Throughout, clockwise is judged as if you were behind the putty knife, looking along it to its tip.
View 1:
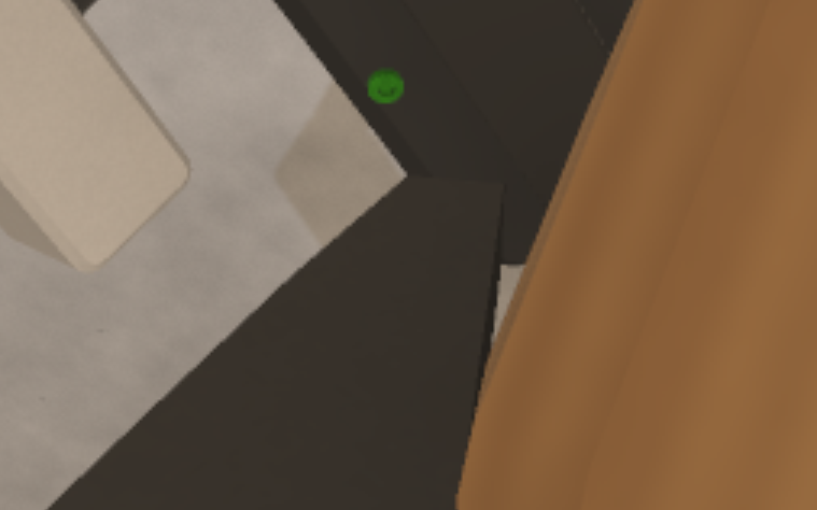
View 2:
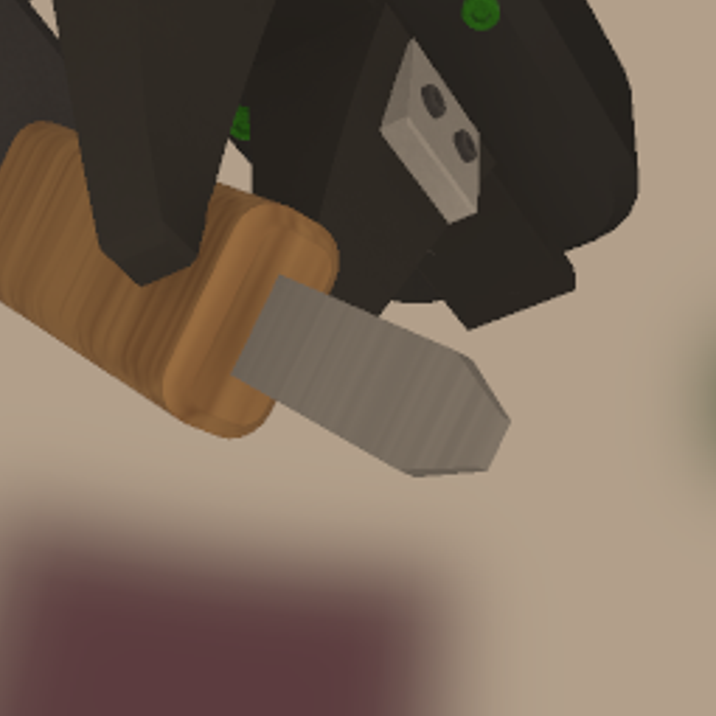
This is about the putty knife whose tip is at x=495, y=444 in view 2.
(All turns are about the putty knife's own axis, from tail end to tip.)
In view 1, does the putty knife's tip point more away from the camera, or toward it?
away
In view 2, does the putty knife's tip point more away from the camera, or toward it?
toward
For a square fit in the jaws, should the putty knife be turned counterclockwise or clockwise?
counterclockwise
